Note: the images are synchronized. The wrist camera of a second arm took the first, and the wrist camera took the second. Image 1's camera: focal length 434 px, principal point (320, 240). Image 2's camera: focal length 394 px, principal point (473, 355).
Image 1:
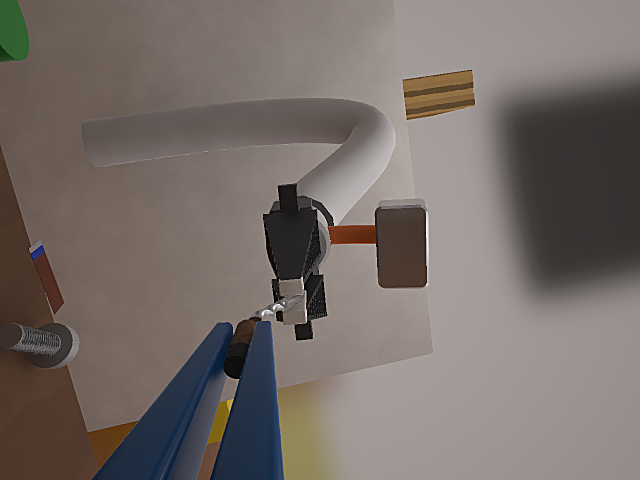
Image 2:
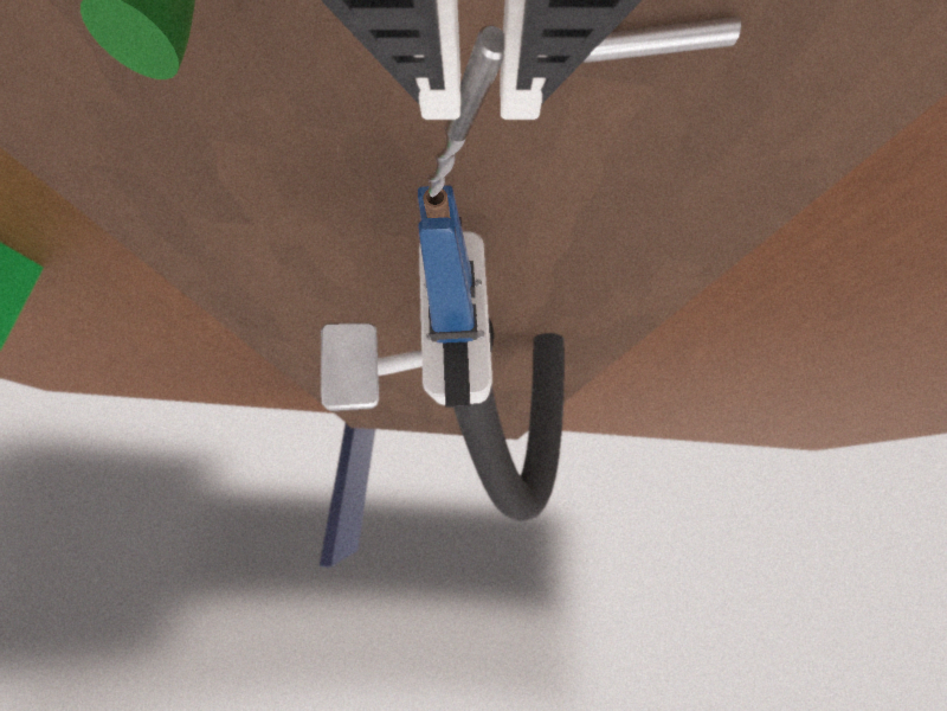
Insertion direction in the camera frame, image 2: [0.01, 0.21, 0.98]
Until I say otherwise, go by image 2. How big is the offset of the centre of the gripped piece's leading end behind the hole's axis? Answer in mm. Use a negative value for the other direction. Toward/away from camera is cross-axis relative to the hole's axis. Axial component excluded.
-1.6
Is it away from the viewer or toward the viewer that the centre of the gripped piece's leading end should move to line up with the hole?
Away
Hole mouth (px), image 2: (435, 197)
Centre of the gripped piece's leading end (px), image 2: (432, 188)
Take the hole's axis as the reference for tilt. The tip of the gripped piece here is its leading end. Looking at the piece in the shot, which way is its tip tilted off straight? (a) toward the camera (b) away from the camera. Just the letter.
b
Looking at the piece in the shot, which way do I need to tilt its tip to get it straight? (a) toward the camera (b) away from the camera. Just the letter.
a
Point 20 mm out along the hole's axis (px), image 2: (427, 155)
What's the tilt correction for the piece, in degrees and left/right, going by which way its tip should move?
13° right
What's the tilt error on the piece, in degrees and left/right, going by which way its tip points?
13° left
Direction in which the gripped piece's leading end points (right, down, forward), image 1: [-0.22, 0.02, -0.98]
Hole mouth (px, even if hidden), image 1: (247, 329)
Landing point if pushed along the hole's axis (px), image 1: (252, 328)
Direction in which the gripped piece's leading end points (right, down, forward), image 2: [-0.26, -0.02, 0.96]
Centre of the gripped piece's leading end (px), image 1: (254, 319)
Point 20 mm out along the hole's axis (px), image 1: (254, 306)
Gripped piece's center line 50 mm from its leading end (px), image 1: (292, 300)
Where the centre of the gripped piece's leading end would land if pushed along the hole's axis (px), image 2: (435, 201)
